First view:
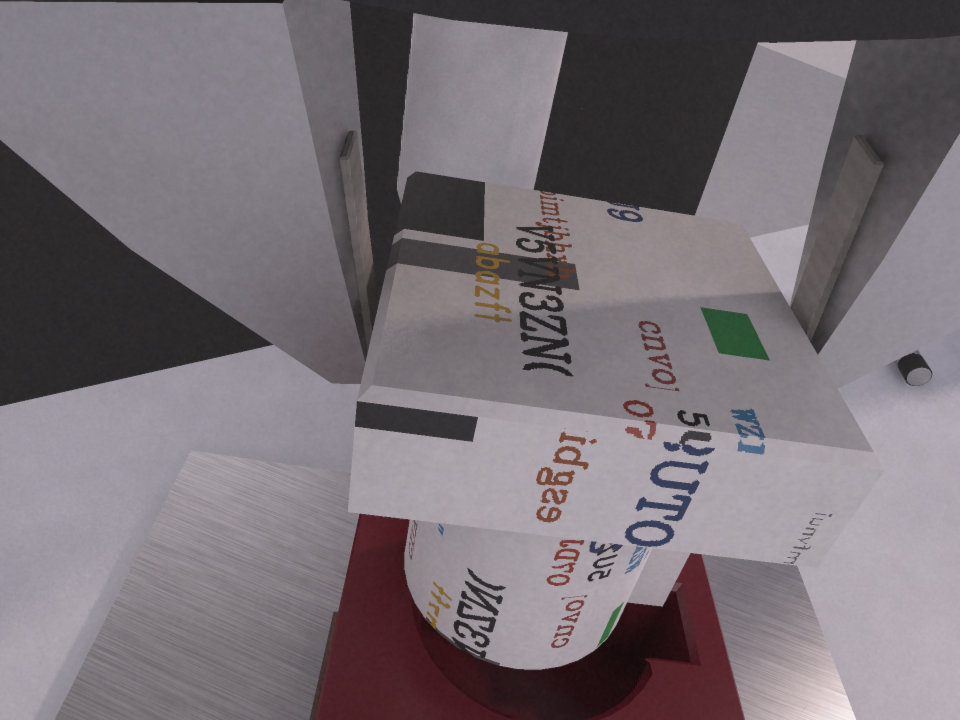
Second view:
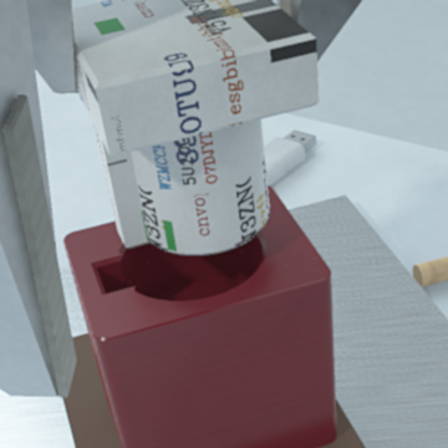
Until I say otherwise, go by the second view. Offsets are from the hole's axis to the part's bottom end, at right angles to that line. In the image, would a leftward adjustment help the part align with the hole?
Yes

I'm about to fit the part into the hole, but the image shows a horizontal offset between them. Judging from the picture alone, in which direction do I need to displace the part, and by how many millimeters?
Left, 5 mm.

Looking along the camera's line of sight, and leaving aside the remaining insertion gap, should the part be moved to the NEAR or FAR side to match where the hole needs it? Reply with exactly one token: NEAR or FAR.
NEAR
